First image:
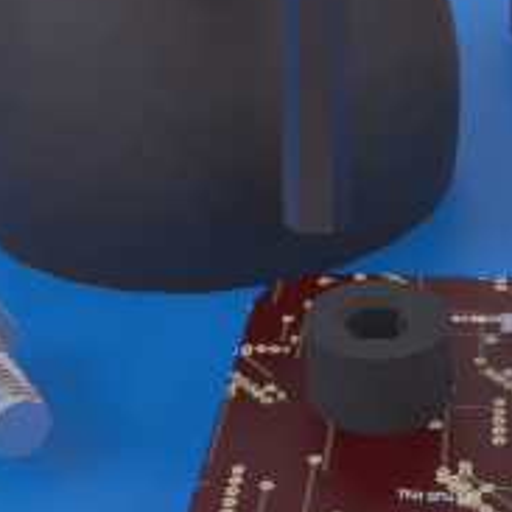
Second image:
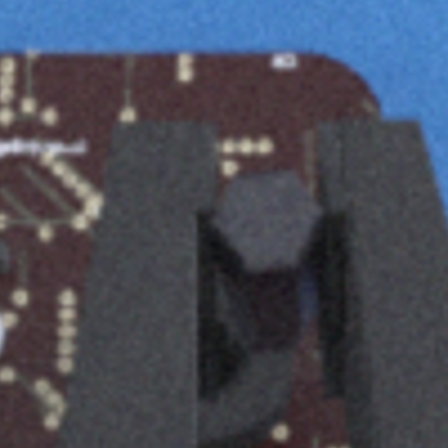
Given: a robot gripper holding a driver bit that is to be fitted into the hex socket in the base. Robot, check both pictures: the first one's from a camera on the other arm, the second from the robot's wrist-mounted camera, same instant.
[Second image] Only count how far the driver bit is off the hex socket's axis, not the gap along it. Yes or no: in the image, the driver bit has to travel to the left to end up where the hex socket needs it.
Yes
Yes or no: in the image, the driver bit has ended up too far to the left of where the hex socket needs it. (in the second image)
No
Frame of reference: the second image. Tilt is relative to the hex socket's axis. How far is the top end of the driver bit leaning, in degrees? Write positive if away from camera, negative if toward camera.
-9°
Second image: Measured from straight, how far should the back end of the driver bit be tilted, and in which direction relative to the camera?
9°, away from the camera
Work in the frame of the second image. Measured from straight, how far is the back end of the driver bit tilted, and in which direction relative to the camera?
9°, toward the camera
